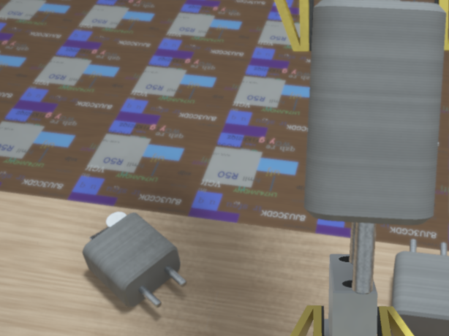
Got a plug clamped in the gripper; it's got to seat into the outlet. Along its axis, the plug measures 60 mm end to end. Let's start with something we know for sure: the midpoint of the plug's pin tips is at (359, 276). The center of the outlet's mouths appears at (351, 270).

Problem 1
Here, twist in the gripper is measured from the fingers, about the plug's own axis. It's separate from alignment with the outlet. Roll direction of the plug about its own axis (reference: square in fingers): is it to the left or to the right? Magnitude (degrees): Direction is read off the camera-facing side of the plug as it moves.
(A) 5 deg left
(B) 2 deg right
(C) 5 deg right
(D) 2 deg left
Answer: C

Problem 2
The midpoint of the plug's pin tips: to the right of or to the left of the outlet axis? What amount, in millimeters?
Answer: 2.1 mm right

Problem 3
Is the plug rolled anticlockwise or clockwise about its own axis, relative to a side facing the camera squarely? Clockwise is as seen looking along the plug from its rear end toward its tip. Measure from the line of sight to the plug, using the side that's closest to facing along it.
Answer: anticlockwise

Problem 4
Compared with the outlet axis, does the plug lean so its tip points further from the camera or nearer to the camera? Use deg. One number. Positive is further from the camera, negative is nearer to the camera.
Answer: 0

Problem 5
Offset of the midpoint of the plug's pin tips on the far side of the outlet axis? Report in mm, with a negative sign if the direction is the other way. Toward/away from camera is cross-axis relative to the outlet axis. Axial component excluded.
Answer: -9.6

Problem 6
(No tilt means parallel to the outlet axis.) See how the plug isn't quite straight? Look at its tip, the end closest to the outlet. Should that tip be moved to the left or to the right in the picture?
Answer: Right

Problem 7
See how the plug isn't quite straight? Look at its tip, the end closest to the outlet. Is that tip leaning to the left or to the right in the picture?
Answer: Left

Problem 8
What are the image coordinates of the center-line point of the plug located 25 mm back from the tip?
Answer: (365, 168)

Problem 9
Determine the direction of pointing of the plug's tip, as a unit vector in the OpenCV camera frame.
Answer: [-0.05, 1.00, 0.08]

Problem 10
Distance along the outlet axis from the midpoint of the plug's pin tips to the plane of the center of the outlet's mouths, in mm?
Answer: 1.7 mm

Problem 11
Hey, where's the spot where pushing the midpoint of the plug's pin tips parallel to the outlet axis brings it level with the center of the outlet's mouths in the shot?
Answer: (359, 284)

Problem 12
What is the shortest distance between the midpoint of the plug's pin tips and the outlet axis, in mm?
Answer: 9.8

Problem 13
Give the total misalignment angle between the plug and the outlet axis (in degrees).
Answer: 2
